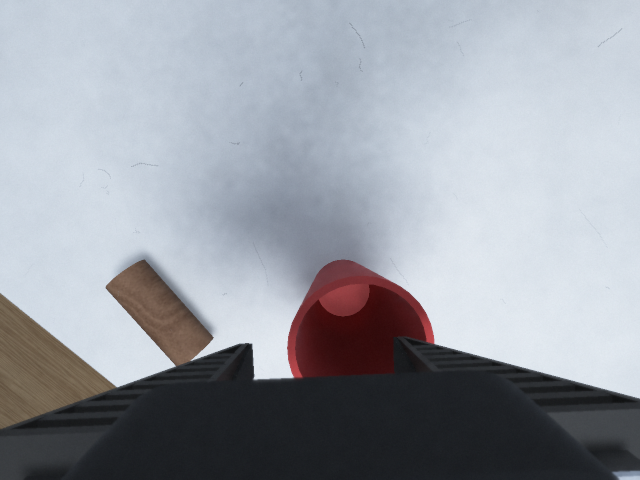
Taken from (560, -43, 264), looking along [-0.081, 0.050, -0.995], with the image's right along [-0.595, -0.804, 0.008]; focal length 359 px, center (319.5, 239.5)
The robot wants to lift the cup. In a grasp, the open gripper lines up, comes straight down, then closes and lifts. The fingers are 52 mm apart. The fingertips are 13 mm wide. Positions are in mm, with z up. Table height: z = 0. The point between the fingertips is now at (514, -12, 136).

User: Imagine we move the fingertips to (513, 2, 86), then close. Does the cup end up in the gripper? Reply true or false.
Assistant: true

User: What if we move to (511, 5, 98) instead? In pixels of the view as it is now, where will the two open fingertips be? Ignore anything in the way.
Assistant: (243, 351) and (351, 346)

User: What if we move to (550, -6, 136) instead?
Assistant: (179, 291) and (322, 285)

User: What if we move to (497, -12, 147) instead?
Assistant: (276, 411) and (428, 405)

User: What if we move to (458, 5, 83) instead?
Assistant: (309, 416) and (406, 412)

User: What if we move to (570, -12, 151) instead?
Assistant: (136, 242) and (300, 235)

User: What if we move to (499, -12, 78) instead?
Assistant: (289, 335) and (387, 331)

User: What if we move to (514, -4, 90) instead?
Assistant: (256, 330) and (360, 325)

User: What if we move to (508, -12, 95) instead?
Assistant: (275, 332) and (381, 327)
